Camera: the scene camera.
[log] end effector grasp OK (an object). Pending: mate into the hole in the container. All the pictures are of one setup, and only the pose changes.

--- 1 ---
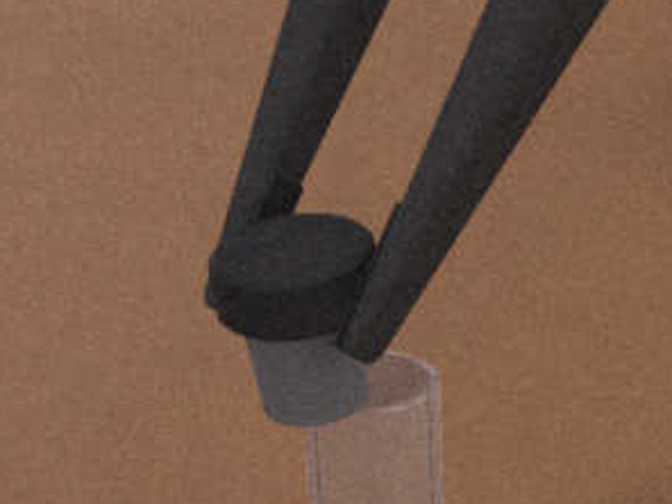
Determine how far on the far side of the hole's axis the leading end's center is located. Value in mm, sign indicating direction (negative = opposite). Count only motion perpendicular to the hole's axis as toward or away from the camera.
-8.6

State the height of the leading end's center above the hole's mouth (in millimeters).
1.0 mm

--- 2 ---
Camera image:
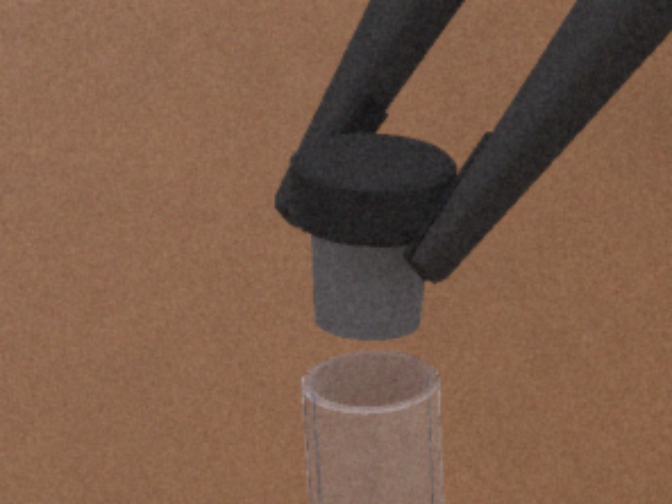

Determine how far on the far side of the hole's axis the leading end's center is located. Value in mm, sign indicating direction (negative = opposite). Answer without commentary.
0.0

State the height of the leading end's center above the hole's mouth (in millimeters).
11.0 mm

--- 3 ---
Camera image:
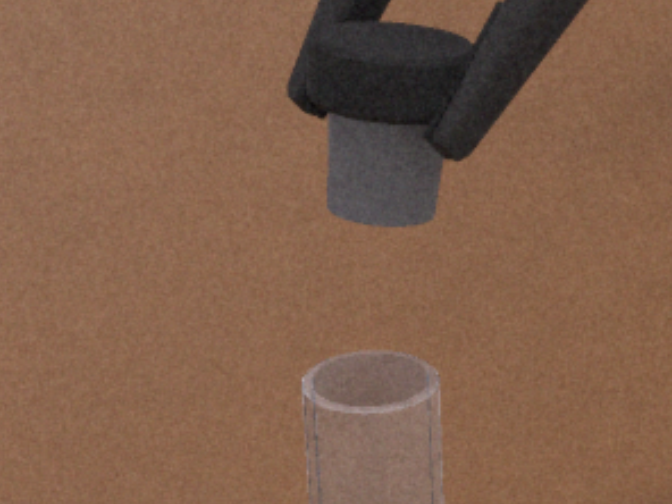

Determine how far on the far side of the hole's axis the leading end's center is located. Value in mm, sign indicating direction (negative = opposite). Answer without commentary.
2.5

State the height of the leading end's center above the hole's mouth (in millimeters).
29.3 mm
